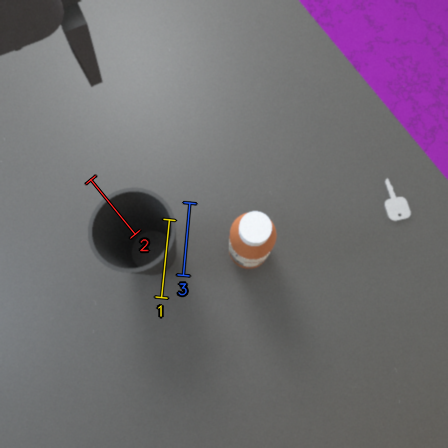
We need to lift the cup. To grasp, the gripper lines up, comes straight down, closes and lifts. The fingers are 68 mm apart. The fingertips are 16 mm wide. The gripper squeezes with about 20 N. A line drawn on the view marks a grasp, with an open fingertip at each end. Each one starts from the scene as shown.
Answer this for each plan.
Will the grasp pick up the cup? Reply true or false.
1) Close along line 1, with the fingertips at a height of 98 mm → false
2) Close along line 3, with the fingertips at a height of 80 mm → false
